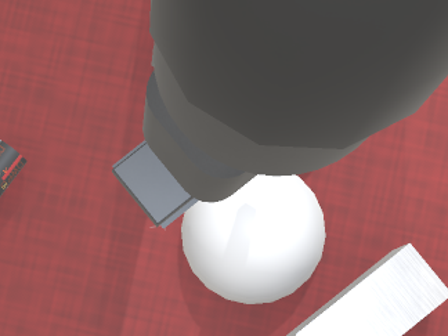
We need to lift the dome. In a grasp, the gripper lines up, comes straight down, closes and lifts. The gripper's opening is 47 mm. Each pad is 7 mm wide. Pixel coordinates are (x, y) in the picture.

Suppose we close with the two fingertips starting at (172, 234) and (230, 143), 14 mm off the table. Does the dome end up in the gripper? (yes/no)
no
